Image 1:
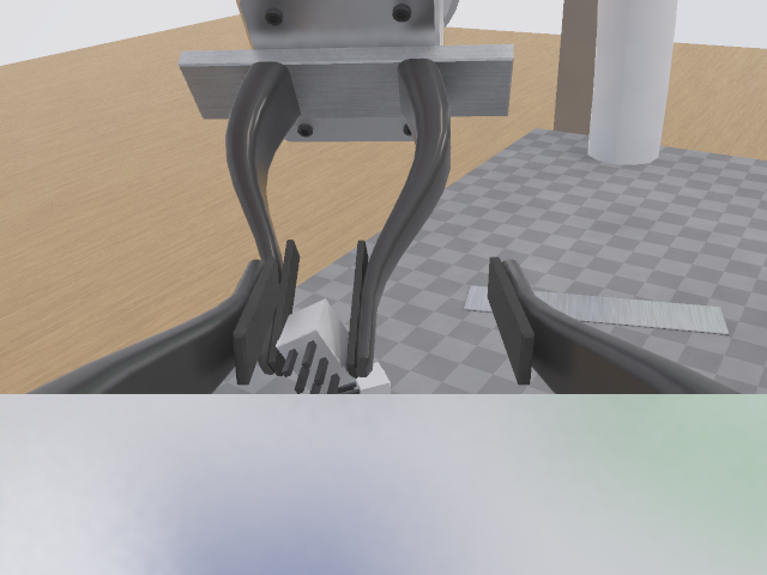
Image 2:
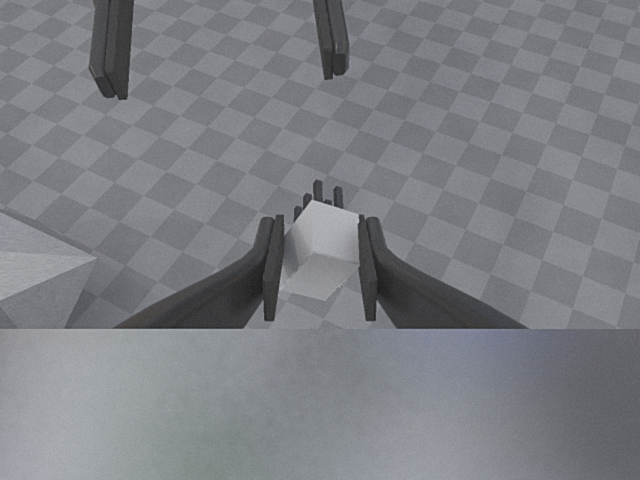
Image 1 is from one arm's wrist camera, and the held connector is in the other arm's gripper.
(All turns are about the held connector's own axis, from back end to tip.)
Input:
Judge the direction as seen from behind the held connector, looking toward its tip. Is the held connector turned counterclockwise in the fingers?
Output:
no
